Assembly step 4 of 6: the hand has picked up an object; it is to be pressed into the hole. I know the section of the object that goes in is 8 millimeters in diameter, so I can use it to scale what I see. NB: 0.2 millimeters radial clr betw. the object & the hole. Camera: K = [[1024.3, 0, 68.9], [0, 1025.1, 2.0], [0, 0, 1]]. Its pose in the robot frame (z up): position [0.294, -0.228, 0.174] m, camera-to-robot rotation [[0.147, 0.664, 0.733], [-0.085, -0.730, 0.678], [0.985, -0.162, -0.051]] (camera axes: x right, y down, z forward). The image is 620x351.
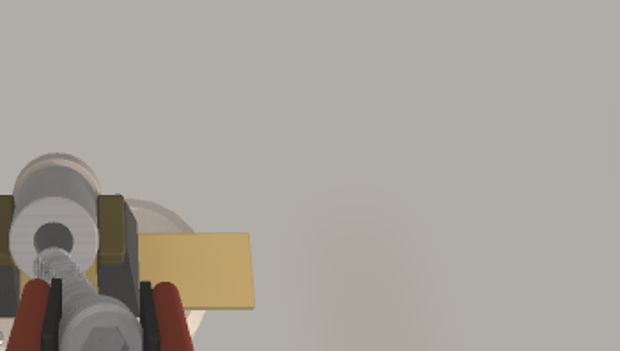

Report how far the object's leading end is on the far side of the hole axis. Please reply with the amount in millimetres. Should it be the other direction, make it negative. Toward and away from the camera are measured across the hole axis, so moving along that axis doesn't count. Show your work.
Tip at [53, 267], hole at [53, 241]
Gap along the axis ≈ 23.2 mm
Pushed straight in, it lands at [55, 232]
Its miss has a component of 9.6 px closer to the camera
Scale that way ≈ 4.67 px/mm
Offset = 9.6 / 4.67 = 2.1 mm
Final answer: -2.1
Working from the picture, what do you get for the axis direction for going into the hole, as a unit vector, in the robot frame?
[0.69, 0.72, -0.03]
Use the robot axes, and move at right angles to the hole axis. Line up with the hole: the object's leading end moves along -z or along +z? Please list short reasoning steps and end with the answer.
Move right ≈ -0.3 mm, along [0.20, -0.15, 0.97]
Move farther from the camera ≈ 2.1 mm, along [0.69, -0.68, -0.24]
z: -0.3 × 0.97 + 2.1 × -0.24 = -0.8 mm
Final answer: -z
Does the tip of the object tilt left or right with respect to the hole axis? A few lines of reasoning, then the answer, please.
Tip at [53, 267]
30 mm back along its center line: [82, 313]
If it were straight, that would be at [48, 327]
The difference has a component of 32.7 px right
At about 6.28 px/mm, that's 32.7 / 6.28 = 5.2 mm
Its rear end leans asin(5.2 / 30) = 10° that way, so its tip points left
Final answer: left
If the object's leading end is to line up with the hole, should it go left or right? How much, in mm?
0.3 mm left
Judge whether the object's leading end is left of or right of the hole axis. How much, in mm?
0.3 mm right
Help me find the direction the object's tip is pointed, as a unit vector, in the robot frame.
[0.70, 0.68, -0.22]
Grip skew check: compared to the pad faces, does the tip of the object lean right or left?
left
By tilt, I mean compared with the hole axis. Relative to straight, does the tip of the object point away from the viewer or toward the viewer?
away
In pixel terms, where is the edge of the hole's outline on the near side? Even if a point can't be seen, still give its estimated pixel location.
[55, 222]
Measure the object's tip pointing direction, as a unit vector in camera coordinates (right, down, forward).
[-0.17, 0.01, 0.99]
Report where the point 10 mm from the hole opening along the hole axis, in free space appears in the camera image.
[52, 256]
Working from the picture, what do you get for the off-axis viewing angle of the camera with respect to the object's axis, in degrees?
16
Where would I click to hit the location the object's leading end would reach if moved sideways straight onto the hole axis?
[50, 277]
